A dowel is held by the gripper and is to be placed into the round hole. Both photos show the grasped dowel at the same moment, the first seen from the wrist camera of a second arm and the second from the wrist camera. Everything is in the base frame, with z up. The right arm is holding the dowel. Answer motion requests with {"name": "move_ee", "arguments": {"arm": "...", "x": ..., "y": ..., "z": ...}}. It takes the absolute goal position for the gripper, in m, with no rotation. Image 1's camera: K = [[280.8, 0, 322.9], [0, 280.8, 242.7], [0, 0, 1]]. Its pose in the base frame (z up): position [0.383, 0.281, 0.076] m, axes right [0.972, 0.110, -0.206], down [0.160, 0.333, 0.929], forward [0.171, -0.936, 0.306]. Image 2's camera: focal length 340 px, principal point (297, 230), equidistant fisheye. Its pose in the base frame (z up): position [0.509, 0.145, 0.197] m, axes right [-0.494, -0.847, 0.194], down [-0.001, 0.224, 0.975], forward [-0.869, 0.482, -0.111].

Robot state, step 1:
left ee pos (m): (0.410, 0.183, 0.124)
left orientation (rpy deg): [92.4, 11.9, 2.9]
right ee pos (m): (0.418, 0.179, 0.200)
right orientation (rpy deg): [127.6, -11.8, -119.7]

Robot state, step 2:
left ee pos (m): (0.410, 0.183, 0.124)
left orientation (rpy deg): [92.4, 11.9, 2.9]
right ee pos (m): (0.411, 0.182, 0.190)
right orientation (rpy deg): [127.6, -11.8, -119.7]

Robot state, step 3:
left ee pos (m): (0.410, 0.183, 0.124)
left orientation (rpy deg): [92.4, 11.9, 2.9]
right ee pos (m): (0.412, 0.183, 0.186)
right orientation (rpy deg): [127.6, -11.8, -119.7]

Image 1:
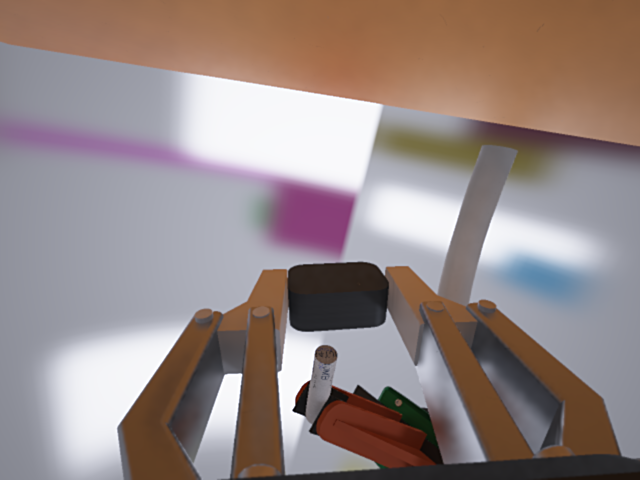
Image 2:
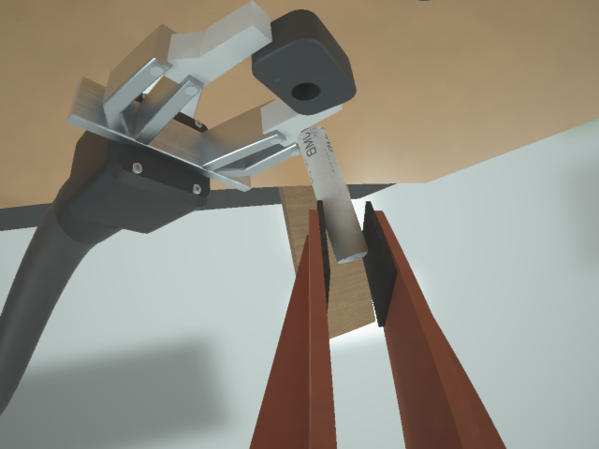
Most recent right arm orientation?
[127.6, -11.8, -119.7]
